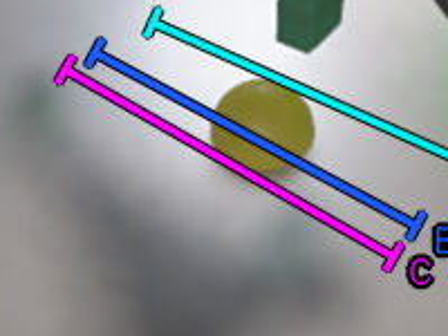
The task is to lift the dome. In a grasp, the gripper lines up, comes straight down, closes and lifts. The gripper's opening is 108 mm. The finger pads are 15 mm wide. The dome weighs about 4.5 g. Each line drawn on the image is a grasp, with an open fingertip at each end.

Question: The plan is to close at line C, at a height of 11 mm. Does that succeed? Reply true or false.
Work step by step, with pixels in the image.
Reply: Open fingertips: (65, 69) and (393, 257)
Way in: clear.
Between the pads: nothing. They close 5 mm to the side of it.
Answer: false
